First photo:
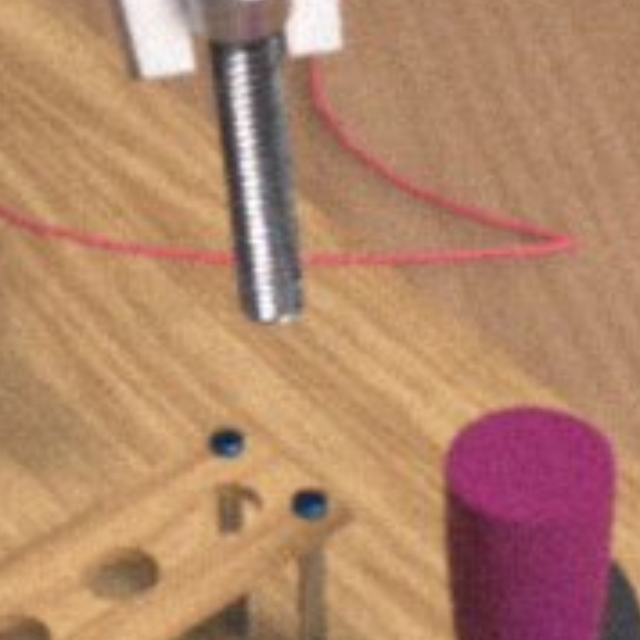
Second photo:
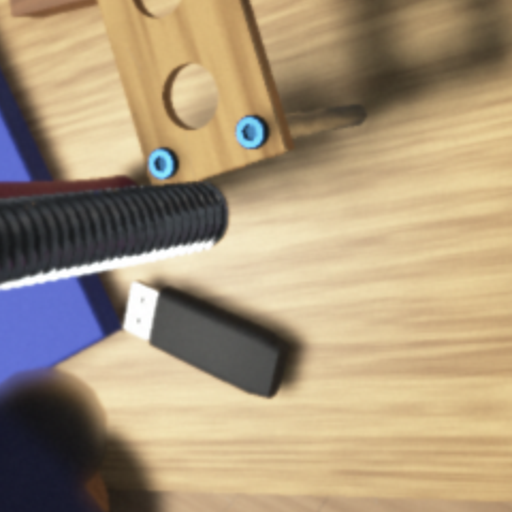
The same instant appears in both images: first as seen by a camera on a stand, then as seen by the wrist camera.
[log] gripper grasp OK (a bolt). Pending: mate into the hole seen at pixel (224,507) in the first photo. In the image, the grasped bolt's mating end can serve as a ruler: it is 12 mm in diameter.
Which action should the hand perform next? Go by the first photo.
Tilt the bolt's rear end 2.9 deg right and 3.2 deg to the far side, pivoting on its tip. Shift the bolt 10.2 mm left and 24.8 mm to the near side. Then slide it straight in.
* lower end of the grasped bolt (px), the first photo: (272, 304)
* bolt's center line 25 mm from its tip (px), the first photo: (260, 199)
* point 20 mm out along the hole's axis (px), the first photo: (220, 424)
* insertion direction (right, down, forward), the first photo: [0.02, 0.77, 0.63]
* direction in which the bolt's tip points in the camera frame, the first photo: [0.07, 0.73, 0.68]
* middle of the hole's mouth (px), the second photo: (189, 96)
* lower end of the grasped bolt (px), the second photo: (202, 214)
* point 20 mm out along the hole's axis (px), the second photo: (130, 102)
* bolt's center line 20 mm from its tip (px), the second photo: (128, 225)
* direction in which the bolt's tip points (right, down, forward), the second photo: [0.63, -0.06, 0.77]
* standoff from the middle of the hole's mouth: 26.1 mm
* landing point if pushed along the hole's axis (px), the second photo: (276, 194)
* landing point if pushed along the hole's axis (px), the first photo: (276, 412)
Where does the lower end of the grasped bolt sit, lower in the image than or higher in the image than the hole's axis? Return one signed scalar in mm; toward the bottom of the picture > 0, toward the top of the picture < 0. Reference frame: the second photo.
21.8
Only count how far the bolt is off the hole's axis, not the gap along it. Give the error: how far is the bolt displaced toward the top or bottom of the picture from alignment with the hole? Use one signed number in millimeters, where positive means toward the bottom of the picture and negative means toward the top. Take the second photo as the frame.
+21.8 mm
